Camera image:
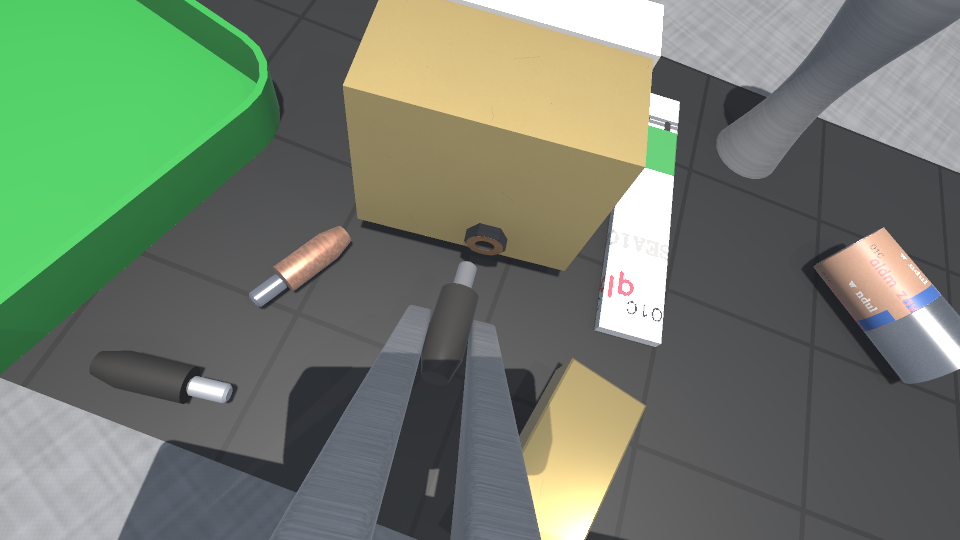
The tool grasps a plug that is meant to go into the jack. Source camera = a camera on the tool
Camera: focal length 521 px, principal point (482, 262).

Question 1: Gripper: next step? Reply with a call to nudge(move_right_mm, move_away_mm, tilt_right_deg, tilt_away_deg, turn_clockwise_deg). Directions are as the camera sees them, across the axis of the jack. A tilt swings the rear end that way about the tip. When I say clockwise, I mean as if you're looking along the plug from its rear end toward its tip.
nudge(3.5, 2.9, 3, 11, 0)
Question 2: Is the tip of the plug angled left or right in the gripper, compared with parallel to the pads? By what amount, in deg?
Right, 3 deg
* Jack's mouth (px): (484, 245)
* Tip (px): (468, 265)
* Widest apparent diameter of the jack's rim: 20 px
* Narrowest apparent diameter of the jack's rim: 9 px
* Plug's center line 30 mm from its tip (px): (442, 353)
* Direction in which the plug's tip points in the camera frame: [0.21, -0.77, 0.60]
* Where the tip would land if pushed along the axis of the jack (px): (474, 239)
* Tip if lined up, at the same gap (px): (478, 271)
